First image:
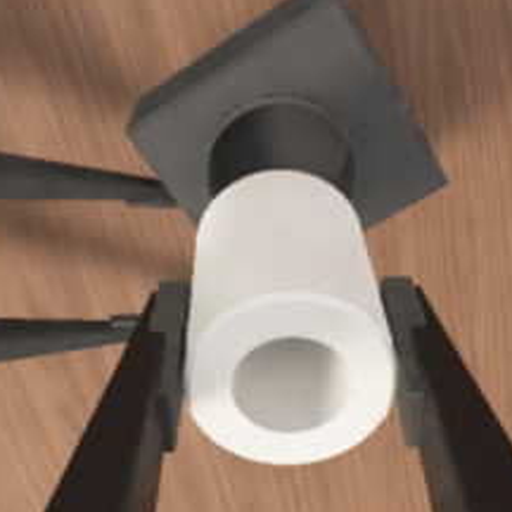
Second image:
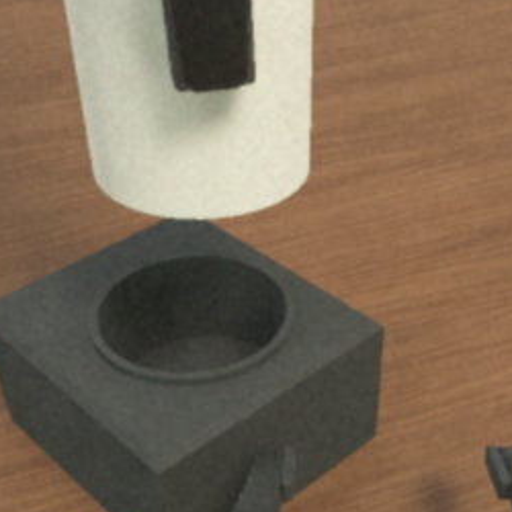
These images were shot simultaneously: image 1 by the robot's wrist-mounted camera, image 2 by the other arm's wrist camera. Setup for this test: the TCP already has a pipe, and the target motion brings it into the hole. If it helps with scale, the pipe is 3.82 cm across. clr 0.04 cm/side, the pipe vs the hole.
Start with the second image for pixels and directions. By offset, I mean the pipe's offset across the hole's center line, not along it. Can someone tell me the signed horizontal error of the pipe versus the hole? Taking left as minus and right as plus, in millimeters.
+5.1 mm
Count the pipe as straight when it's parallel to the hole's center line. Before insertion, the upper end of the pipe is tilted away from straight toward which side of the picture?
Right
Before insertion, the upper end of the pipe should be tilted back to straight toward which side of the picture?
Left
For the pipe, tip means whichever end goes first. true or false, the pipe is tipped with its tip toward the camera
true
